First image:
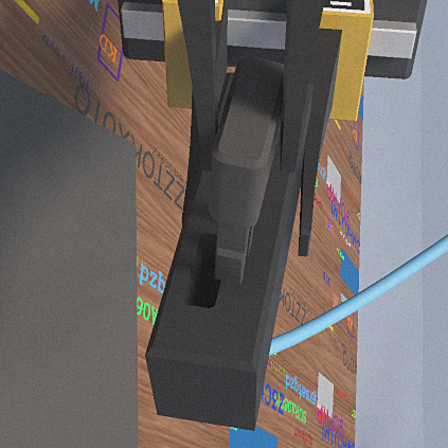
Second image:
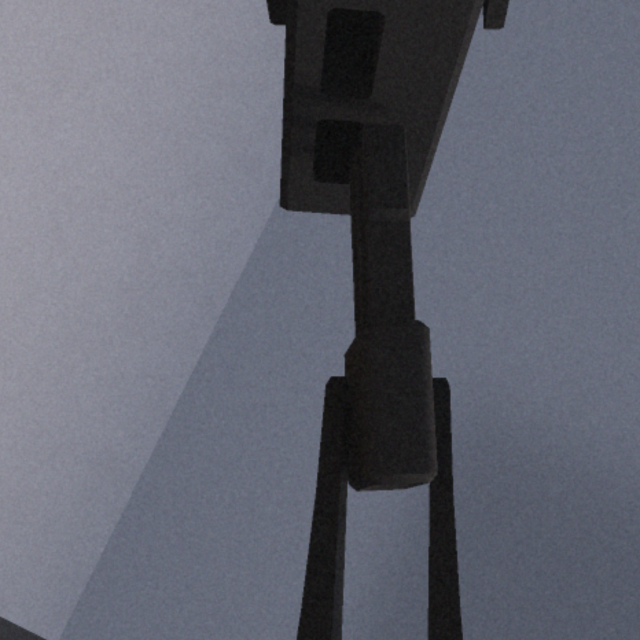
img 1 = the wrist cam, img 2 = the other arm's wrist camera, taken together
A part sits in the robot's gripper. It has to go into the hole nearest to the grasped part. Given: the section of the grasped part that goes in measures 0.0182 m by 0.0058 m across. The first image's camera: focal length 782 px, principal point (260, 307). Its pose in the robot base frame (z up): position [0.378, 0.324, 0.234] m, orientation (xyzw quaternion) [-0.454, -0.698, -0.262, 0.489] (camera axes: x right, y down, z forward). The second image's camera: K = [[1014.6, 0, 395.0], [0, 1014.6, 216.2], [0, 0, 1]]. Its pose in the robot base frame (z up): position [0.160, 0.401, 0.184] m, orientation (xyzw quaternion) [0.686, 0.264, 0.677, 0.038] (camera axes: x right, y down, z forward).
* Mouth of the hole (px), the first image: (207, 269)
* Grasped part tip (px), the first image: (236, 248)
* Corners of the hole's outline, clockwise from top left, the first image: (201, 232), (231, 236), (214, 308), (181, 303)
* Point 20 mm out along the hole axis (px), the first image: (203, 207)
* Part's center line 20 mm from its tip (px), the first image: (241, 196)
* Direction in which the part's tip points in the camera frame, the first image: [-0.08, 0.42, 0.90]
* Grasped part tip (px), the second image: (375, 146)
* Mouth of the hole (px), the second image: (337, 153)
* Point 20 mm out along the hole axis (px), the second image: (330, 281)
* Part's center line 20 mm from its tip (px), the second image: (381, 285)
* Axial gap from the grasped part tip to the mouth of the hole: 1.5 mm
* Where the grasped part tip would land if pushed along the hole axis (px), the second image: (376, 137)
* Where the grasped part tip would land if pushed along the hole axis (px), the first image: (236, 252)
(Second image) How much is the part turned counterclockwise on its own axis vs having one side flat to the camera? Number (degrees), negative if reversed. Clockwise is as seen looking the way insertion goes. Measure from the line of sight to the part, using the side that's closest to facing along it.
-9
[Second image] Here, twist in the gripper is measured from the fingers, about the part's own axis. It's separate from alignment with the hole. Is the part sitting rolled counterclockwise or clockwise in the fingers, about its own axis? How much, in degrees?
12 degrees clockwise
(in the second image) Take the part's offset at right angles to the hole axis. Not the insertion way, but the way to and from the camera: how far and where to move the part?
5.2 mm farther from the camera
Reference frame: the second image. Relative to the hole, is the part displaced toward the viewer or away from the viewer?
Toward the viewer
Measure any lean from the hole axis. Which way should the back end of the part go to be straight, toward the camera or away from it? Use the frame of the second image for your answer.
Toward the camera, by 8°.
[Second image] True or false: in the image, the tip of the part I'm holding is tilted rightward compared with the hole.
False
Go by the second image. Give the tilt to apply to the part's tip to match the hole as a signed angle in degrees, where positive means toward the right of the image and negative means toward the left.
+5°
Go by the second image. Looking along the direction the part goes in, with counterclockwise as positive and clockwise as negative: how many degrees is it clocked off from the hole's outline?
-2°
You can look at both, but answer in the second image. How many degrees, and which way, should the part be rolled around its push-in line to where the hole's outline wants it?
2° counterclockwise.
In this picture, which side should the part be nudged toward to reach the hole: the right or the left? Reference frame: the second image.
It should be nudged toward the left.
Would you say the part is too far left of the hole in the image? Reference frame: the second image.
No
